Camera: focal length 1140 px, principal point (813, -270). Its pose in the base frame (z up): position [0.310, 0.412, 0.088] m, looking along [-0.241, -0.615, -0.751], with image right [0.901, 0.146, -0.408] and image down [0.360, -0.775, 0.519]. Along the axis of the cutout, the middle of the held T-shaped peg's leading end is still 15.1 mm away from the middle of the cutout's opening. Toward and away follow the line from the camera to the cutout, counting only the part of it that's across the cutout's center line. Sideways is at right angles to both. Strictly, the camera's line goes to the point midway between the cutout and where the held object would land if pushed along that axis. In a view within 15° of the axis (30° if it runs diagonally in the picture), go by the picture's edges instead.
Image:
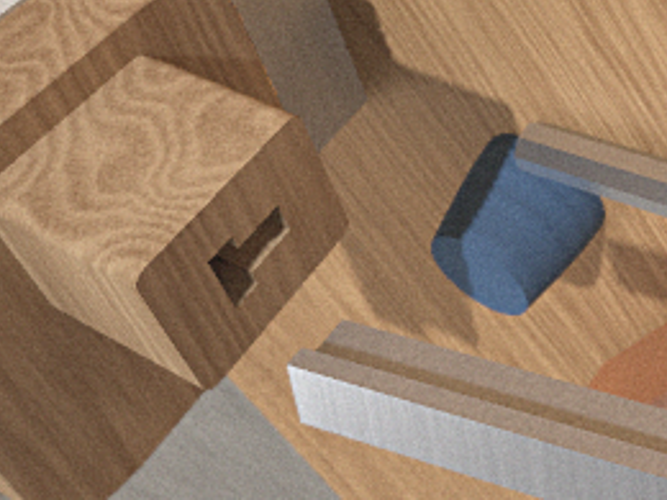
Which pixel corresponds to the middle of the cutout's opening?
(253, 250)
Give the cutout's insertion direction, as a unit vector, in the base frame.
[-0.98, -0.22, 0.00]
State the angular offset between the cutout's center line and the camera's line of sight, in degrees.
52
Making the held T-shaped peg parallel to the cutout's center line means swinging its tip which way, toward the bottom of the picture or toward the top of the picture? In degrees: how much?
8 deg up
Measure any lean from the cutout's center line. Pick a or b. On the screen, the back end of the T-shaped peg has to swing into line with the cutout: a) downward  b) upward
a
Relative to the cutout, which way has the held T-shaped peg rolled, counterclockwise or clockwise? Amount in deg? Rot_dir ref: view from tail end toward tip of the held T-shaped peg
13 deg clockwise
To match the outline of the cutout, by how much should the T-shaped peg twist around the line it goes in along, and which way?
Anticlockwise, 13°.
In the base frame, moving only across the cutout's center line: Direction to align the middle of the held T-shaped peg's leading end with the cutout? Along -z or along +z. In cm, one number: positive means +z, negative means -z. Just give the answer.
-0.62
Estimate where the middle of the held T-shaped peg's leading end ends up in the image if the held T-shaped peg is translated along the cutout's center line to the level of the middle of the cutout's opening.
(218, 309)
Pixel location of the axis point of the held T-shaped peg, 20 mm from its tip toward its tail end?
(478, 408)
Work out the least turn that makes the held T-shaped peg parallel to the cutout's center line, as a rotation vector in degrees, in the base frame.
[2, -7, -2]
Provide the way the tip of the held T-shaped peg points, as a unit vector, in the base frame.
[-0.96, -0.26, 0.12]
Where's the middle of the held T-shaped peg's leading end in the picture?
(318, 361)
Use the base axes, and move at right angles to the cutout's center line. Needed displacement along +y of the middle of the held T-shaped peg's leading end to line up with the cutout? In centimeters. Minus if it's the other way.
0.23
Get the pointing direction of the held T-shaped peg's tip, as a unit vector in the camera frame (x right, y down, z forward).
[-0.95, -0.08, 0.30]
